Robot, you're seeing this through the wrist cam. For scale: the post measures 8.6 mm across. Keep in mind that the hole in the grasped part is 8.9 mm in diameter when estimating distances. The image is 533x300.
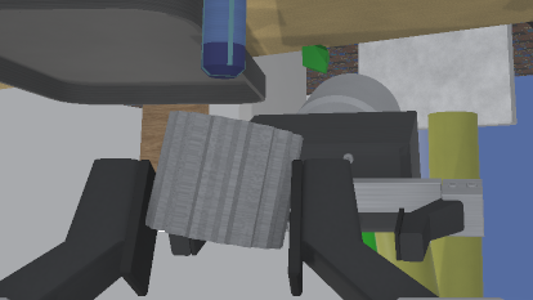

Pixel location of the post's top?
(222, 76)
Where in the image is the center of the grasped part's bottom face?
(237, 125)
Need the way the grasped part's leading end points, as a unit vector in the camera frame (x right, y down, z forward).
[0.18, -0.97, 0.18]
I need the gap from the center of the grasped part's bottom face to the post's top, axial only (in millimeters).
9.7
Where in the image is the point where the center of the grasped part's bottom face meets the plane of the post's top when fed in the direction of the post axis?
(238, 76)
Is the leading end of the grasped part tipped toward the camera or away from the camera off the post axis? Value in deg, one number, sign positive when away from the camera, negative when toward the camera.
-2
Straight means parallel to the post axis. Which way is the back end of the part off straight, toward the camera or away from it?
Away from the camera, by 2°.
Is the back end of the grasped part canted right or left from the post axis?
Left
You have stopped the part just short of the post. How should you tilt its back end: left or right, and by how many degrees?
Right, 10°
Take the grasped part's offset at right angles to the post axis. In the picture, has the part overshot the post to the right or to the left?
It has overshot to the right.
